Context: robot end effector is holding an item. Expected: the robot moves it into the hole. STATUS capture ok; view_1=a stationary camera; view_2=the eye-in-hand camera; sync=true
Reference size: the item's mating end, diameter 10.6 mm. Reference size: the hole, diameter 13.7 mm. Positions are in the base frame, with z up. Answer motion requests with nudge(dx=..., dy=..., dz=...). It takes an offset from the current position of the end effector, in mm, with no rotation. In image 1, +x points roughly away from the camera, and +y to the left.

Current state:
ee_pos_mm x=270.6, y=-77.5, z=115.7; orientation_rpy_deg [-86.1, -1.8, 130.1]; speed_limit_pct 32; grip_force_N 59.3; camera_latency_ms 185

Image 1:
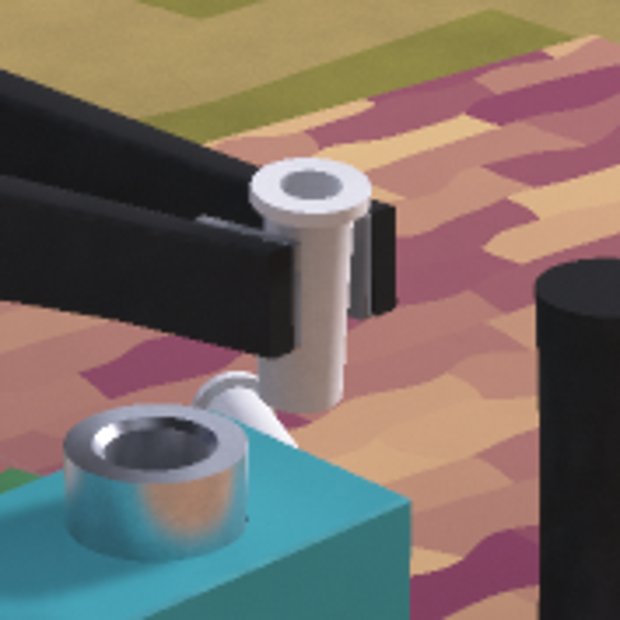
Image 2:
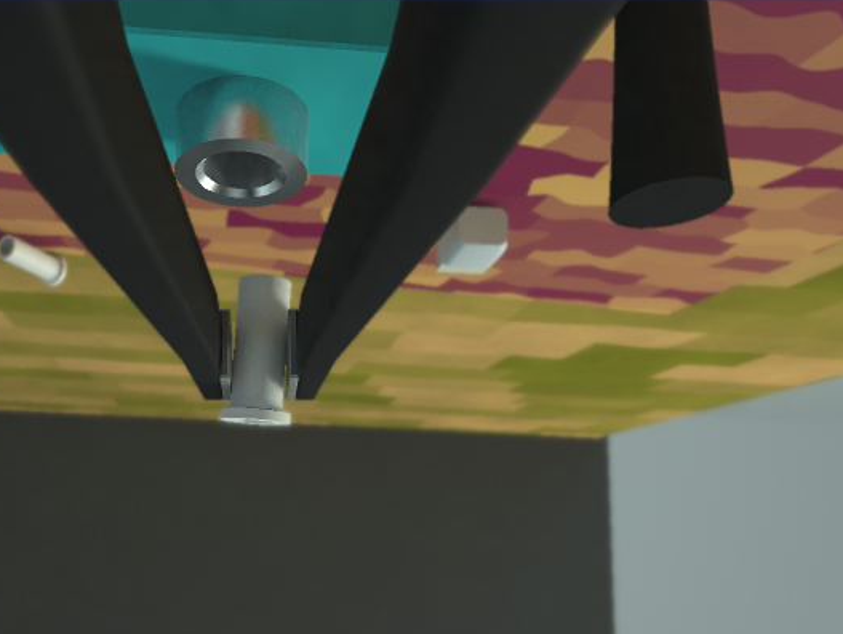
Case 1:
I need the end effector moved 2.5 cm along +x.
nudge(dx=25.0, dy=0.0, dz=0.0)
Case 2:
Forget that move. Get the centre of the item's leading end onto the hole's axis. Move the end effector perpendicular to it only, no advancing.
nudge(dx=12.3, dy=16.6, dz=0.0)
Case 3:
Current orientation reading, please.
[-86.1, -1.8, 130.1]
